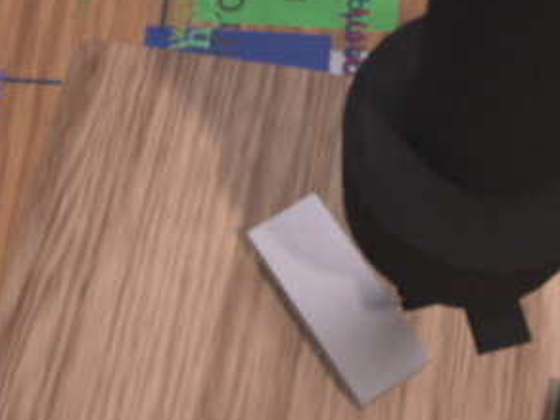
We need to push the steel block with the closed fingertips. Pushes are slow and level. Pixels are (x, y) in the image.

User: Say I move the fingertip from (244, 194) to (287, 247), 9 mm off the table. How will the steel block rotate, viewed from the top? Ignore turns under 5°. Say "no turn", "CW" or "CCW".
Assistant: no turn
